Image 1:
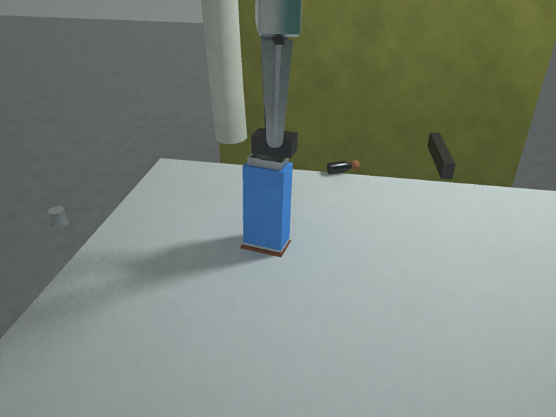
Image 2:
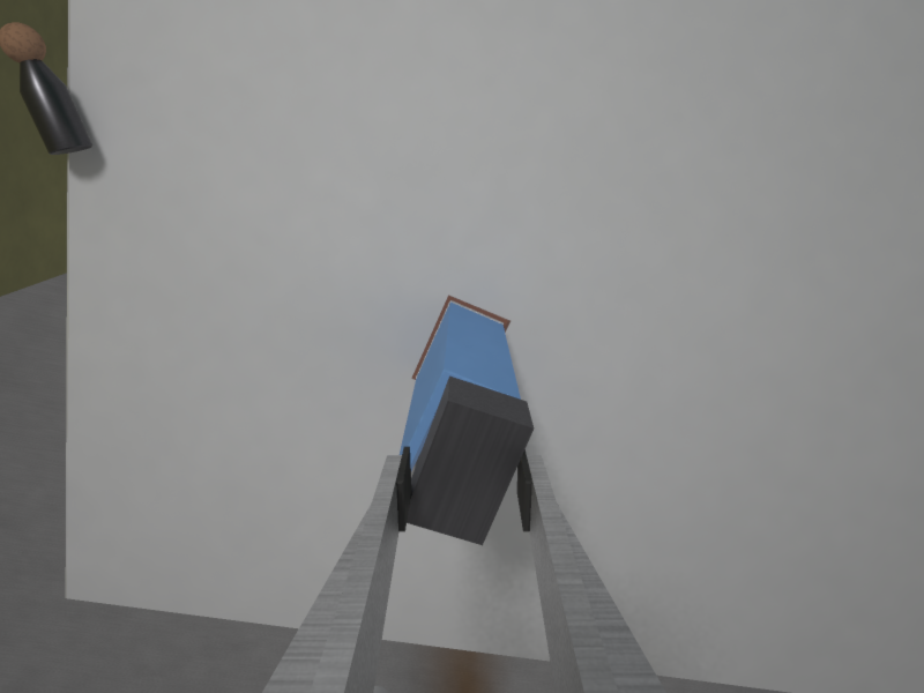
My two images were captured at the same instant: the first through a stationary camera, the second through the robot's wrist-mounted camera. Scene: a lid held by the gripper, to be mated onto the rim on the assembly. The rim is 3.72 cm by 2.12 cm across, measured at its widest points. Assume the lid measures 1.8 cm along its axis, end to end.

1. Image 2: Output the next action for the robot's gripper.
Turn the lid 4° clockwise, as seen from its back end. Shift the lid 3 mm left and 6 mm to the far side. Then guide it straight on.

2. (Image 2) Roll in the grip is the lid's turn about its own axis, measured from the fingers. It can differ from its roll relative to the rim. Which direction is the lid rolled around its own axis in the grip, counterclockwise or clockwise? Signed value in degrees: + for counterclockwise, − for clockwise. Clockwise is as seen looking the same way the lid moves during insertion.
-20

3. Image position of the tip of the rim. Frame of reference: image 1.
(268, 156)

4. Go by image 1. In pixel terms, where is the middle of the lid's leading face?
(274, 151)

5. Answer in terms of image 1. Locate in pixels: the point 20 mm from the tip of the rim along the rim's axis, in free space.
(268, 137)

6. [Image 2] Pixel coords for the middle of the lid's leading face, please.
(465, 444)

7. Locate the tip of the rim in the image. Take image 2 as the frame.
(455, 451)

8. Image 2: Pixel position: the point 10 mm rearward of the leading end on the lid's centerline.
(465, 461)

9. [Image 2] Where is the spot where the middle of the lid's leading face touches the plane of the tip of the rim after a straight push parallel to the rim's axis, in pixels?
(465, 435)

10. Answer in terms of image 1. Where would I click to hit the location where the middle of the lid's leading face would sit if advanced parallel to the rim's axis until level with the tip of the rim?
(274, 157)
